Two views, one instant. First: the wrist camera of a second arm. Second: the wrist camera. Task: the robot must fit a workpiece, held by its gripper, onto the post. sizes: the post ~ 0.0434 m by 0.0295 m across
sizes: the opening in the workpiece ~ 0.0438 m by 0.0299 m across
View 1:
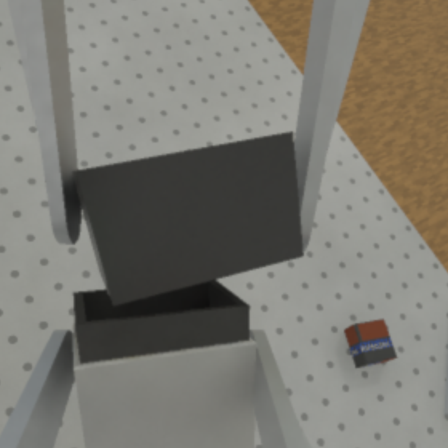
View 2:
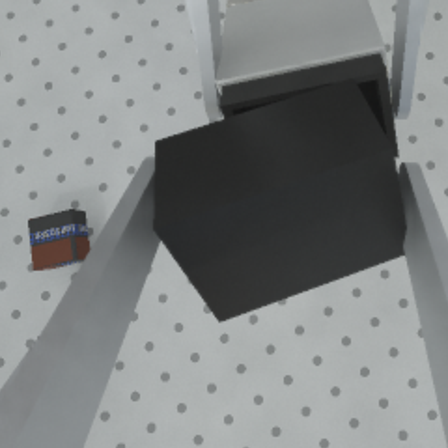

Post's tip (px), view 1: (156, 298)
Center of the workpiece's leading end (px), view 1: (193, 266)
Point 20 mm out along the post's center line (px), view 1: (151, 223)
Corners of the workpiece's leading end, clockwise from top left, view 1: (100, 274), (249, 238), (303, 257), (113, 306)
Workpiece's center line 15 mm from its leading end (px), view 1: (183, 211)
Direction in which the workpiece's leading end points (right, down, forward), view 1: [0.16, 0.91, 0.39]
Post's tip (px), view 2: (315, 133)
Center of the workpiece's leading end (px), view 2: (276, 160)
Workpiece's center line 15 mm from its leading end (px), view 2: (287, 199)
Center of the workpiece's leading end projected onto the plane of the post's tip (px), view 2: (276, 142)
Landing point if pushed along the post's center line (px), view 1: (194, 294)

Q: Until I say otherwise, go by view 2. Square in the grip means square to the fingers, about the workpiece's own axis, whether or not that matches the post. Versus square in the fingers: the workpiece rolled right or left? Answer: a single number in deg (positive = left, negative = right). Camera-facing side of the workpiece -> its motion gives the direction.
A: +15.5

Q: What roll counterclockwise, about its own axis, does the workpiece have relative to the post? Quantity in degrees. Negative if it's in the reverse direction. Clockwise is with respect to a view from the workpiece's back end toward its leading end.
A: +1.1

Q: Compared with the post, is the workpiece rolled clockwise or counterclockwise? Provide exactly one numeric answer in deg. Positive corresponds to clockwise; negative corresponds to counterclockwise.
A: -1.1

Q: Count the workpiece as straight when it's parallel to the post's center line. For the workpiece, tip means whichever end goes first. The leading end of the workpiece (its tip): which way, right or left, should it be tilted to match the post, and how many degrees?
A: Right, 8.9°

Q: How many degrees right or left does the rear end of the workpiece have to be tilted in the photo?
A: 8.9° left.

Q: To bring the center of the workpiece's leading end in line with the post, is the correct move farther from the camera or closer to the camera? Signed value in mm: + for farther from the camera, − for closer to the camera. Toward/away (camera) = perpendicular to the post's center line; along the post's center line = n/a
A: -2.1

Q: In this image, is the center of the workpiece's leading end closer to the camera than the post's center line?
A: No

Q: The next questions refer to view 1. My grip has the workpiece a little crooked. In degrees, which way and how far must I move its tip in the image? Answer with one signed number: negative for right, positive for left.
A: 8.9°

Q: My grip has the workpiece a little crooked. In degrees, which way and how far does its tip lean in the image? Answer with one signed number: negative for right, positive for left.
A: -8.9°
